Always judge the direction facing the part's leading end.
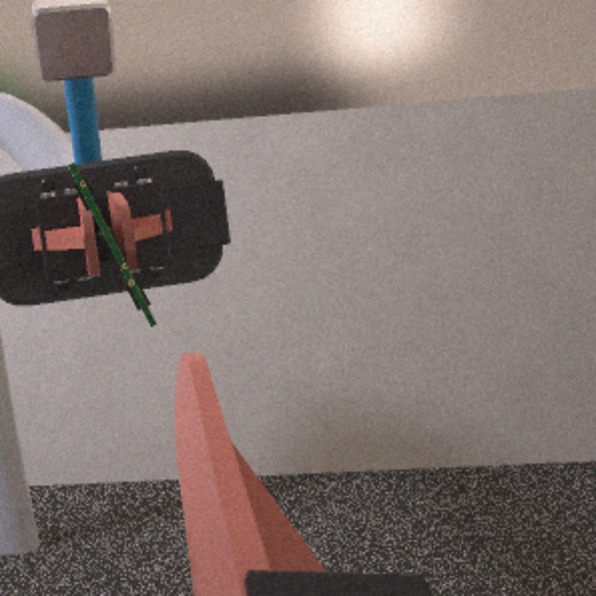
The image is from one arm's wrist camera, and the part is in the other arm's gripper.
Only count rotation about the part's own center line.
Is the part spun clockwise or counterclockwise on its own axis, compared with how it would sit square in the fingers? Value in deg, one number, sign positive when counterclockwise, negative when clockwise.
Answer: 19.1
